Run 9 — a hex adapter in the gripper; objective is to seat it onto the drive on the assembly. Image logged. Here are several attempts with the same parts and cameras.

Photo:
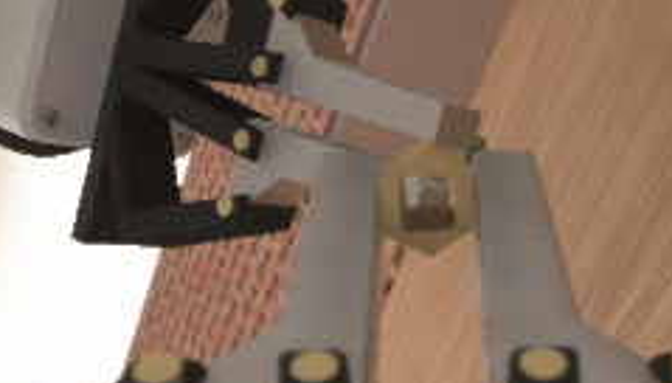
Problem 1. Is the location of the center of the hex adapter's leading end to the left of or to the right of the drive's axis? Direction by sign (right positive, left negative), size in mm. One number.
1.1
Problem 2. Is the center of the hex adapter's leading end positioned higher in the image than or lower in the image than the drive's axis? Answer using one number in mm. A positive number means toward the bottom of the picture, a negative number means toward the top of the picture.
1.5
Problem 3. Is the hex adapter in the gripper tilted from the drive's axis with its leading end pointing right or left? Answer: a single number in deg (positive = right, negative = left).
-5.3
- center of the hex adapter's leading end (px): [427, 183]

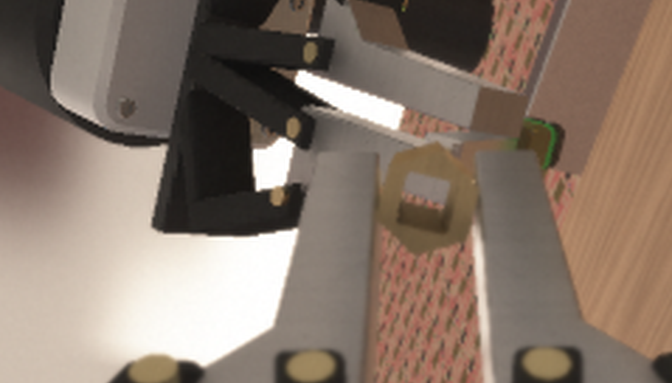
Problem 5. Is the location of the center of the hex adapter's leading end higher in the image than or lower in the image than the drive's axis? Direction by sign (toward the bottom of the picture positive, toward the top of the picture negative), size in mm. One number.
3.9
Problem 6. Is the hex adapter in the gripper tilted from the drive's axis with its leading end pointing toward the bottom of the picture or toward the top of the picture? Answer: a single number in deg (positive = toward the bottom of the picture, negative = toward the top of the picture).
-3.8
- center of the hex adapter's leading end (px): [427, 183]

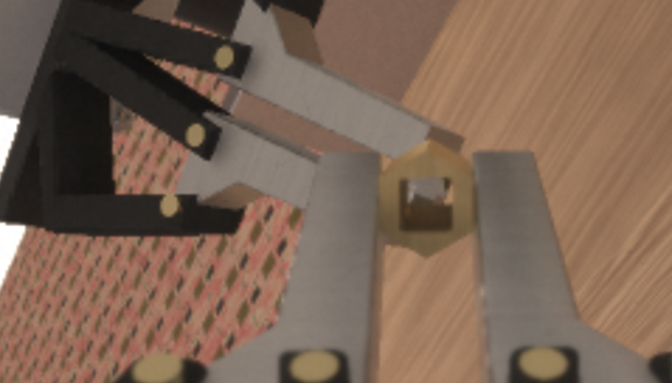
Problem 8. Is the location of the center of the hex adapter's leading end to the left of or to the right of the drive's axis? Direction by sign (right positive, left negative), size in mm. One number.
1.7
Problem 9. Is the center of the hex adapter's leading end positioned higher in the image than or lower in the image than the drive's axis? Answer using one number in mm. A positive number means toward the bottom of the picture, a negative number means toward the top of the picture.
-3.9
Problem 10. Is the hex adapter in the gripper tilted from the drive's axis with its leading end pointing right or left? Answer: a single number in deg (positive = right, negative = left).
1.0
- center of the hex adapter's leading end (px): [430, 182]

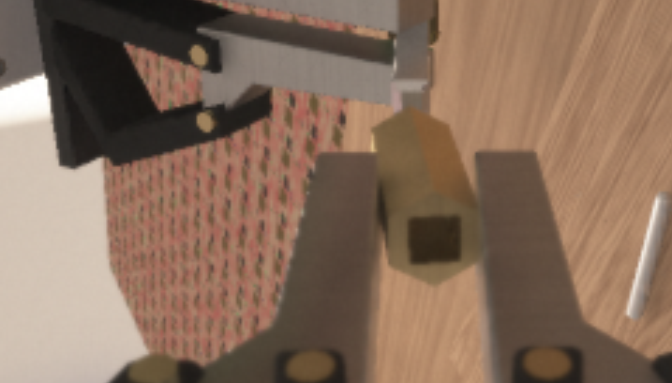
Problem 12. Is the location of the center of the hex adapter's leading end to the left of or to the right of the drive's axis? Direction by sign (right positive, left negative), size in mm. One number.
0.0
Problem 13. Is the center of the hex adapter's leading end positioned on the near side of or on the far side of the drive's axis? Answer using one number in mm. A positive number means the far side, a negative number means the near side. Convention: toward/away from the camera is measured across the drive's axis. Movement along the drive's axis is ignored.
0.1
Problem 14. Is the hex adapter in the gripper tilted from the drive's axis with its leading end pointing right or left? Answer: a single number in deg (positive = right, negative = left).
-6.3
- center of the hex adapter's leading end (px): [410, 147]

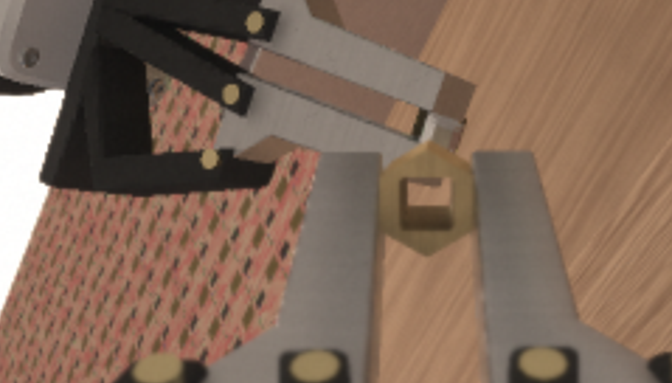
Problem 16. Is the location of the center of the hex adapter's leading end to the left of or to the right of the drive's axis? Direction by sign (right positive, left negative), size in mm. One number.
-2.2
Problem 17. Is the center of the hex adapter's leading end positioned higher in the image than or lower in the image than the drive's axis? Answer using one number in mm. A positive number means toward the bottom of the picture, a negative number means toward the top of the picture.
6.2
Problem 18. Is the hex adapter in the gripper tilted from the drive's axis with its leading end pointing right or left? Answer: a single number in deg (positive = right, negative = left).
0.9
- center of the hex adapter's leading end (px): [429, 183]

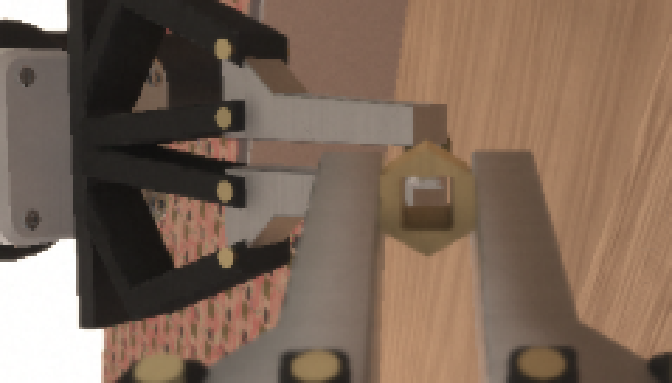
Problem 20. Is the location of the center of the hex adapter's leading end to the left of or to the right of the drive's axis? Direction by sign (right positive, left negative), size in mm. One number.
0.0
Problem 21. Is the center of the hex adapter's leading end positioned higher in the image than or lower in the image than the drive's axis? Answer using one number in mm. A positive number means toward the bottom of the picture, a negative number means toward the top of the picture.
0.0
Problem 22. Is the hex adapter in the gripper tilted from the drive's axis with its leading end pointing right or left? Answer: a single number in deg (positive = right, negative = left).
0.0
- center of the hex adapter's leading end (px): [427, 183]

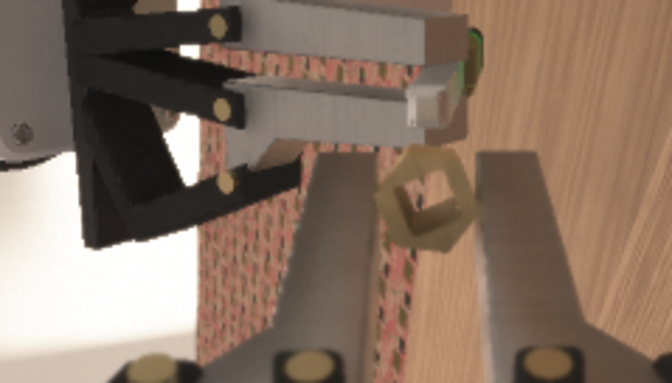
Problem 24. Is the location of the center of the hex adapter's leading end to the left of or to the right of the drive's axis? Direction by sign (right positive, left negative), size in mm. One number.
0.1
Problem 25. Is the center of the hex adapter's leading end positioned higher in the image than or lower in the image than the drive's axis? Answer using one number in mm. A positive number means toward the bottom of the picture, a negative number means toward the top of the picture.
11.4
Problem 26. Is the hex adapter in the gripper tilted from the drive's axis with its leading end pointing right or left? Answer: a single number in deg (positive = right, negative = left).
-4.8
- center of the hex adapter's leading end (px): [427, 183]

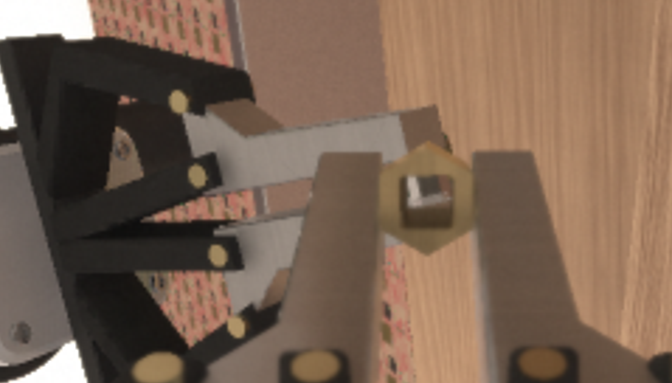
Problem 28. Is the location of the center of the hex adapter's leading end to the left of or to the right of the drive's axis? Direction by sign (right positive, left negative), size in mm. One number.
0.1
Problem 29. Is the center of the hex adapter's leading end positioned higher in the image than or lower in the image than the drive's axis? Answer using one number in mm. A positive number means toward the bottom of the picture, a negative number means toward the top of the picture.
-0.1
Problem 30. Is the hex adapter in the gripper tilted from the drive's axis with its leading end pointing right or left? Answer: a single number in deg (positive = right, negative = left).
0.6
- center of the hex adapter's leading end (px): [429, 185]
